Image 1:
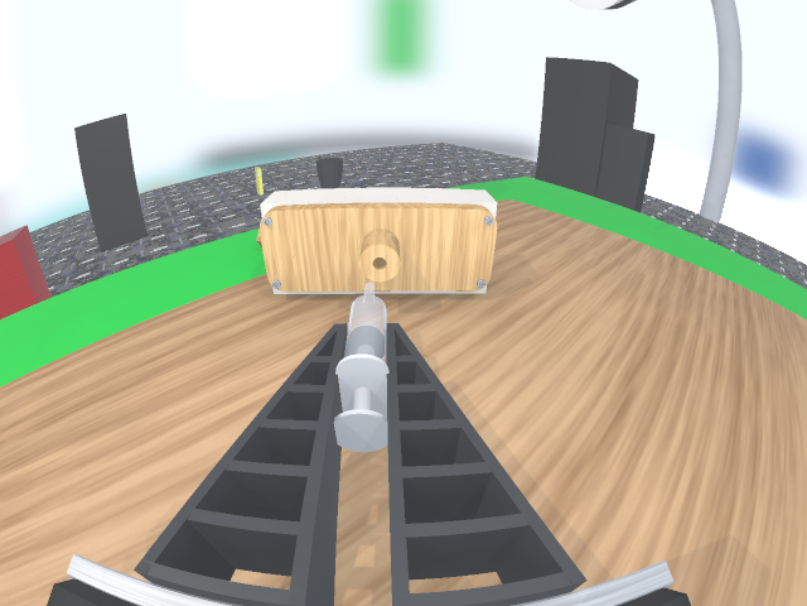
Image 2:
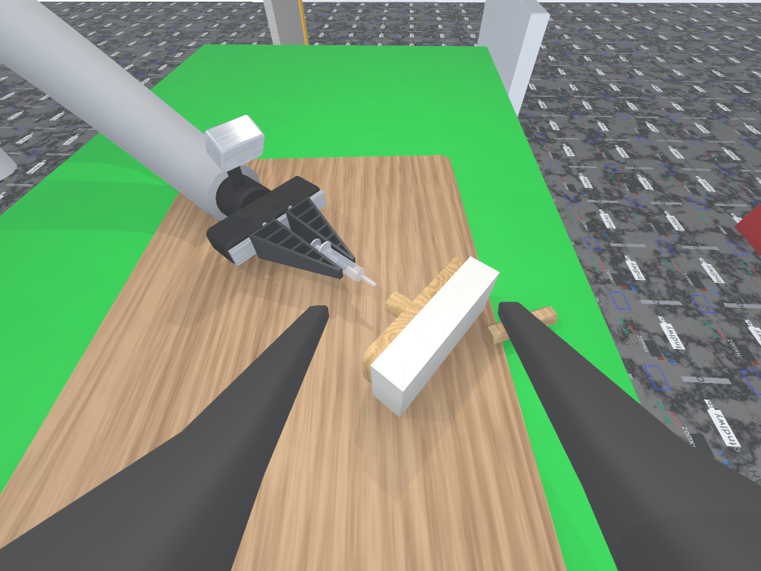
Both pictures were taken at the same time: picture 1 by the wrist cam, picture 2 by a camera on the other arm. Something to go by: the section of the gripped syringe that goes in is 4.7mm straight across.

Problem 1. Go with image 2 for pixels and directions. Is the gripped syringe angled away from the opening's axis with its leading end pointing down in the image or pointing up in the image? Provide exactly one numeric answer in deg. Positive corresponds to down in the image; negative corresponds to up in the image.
-1

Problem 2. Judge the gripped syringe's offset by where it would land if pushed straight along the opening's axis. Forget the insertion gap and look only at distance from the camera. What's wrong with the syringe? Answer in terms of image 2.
Too far from the camera.

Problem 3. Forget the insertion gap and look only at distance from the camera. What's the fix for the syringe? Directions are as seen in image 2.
Move it toward the camera.
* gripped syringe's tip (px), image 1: [370, 286]
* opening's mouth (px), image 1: [379, 263]
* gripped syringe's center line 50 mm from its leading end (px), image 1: [365, 361]
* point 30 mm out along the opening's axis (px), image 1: [377, 295]
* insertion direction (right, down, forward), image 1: [-0.03, -0.52, 0.85]
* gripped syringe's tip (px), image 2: [375, 285]
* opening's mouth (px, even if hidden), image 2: [391, 300]
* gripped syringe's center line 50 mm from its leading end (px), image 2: [336, 259]
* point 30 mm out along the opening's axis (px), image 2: [366, 283]
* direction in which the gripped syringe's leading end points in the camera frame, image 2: [0.77, 0.50, -0.40]
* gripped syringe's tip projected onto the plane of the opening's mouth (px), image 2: [394, 298]
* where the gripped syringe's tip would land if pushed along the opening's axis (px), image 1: [372, 264]
